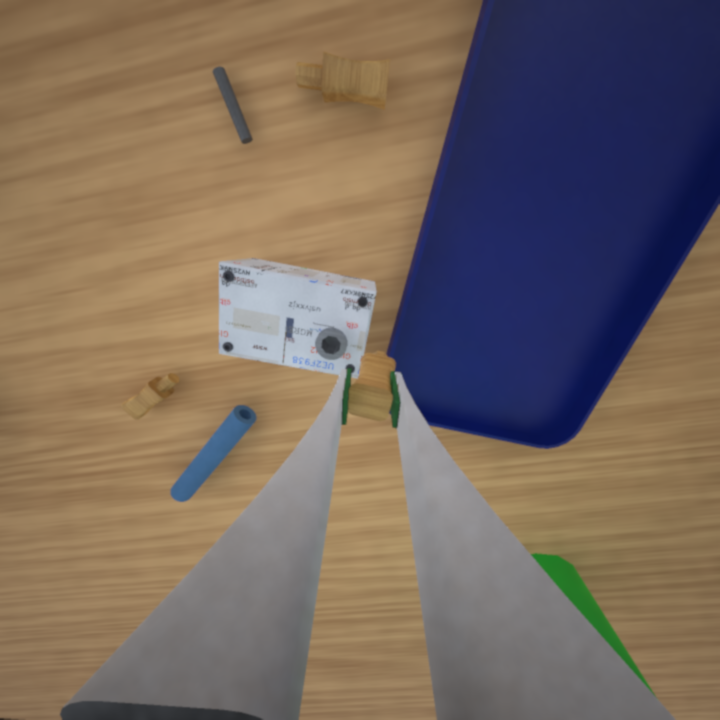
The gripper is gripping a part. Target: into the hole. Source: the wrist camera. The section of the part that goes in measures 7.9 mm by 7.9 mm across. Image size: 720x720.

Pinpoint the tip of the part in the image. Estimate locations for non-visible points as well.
(379, 358)

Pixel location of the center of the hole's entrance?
(330, 345)

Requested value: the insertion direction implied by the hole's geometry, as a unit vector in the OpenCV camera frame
[0.03, -0.37, 0.93]

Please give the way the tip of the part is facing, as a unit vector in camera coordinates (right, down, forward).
[0.15, -0.37, 0.92]

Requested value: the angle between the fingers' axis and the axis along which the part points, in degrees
7°

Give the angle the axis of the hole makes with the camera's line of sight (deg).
20°

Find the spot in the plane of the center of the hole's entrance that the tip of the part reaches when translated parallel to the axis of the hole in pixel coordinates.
(379, 356)

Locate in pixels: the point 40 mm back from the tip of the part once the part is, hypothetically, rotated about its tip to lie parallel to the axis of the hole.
(383, 399)

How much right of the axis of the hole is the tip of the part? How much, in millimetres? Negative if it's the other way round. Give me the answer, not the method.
24.2

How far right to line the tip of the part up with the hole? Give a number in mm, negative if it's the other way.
-24.2

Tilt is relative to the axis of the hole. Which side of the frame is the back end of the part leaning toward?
Left

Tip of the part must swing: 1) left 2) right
1

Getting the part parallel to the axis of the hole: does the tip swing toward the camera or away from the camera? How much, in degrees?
away, 1°

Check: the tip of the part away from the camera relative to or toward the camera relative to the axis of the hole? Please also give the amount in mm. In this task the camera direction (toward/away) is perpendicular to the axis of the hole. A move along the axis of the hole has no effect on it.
away, 2.7 mm

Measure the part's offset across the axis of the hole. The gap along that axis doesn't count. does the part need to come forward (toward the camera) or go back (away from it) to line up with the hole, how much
forward, 2.7 mm
